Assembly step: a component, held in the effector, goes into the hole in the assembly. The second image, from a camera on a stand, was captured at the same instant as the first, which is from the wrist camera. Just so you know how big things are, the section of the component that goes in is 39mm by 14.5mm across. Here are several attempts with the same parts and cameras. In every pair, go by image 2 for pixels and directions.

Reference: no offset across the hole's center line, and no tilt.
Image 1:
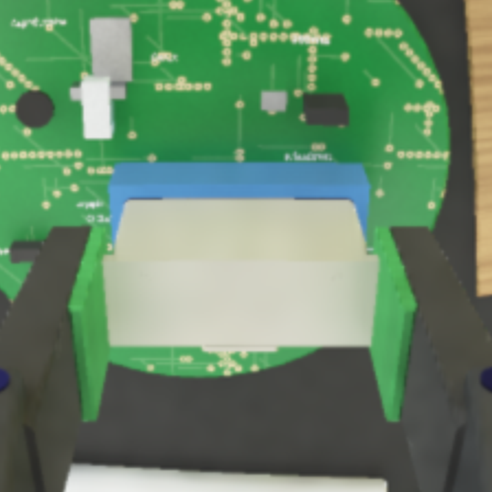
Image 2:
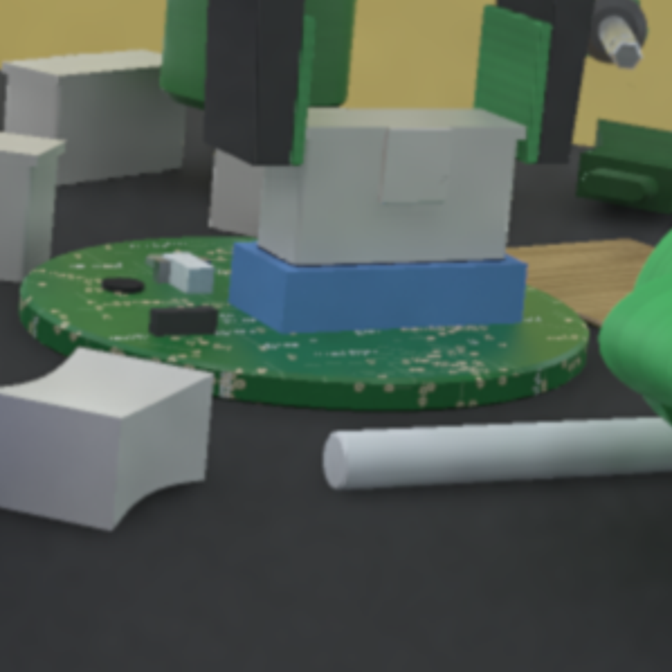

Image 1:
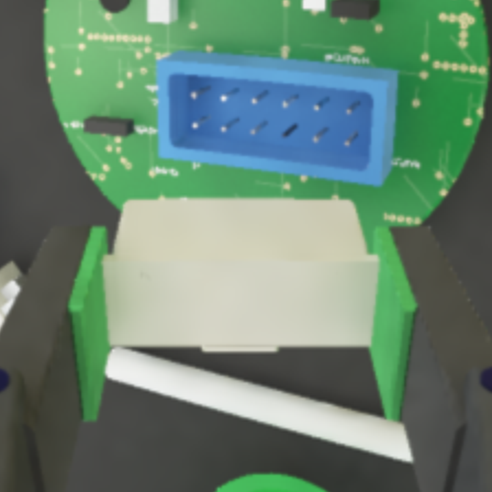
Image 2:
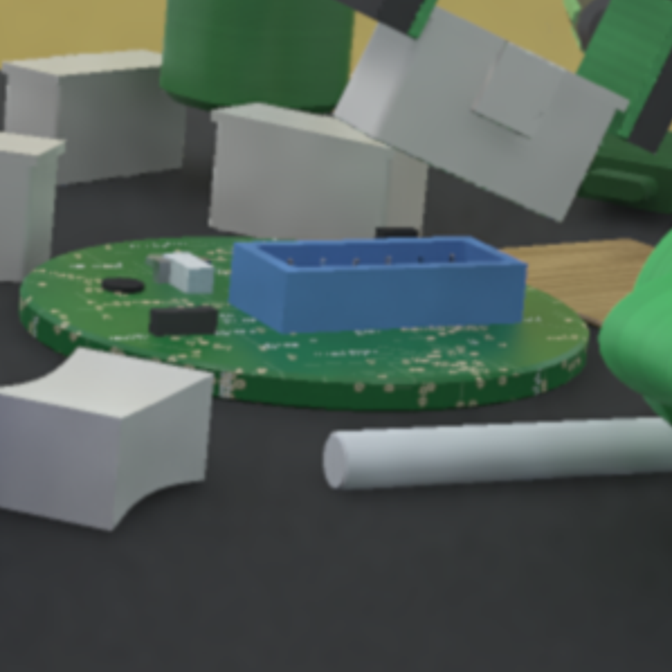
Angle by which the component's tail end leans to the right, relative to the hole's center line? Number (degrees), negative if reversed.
20
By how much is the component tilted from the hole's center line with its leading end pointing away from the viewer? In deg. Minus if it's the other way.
-8
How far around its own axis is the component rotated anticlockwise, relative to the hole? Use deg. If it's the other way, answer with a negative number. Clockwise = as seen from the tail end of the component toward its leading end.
-1
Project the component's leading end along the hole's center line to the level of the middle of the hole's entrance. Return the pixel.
(437, 277)
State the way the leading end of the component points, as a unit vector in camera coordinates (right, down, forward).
[-0.44, 0.90, 0.00]
